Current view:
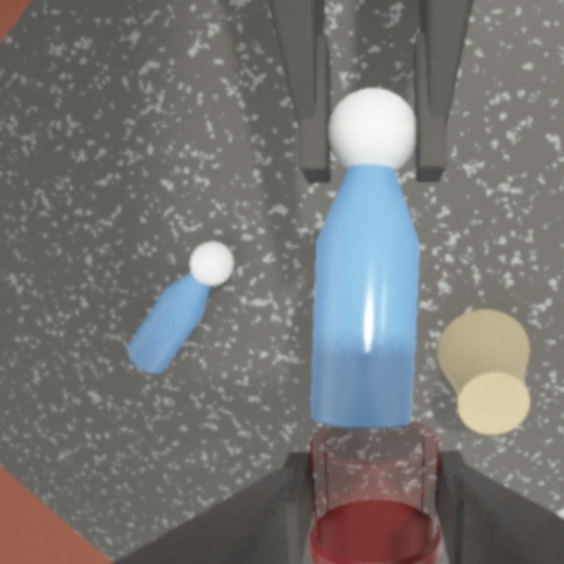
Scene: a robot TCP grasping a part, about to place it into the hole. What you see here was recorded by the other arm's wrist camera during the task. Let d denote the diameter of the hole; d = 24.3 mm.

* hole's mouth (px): (374, 439)
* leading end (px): (361, 419)
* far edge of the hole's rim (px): (373, 420)
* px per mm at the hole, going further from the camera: 1.6
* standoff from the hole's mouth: 4.6 mm
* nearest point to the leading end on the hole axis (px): (374, 421)
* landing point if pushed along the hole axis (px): (361, 437)
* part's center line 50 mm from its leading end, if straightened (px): (357, 206)

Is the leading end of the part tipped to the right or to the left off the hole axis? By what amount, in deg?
left, 3 degrees

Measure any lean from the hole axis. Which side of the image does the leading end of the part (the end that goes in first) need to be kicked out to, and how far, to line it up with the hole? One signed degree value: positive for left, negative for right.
-3°

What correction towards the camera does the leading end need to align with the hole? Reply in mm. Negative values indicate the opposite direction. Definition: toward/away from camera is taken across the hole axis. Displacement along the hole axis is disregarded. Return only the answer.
1.2

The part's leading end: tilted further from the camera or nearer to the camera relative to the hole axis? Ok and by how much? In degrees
nearer, 11 degrees

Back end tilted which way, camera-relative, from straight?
Away from the camera.
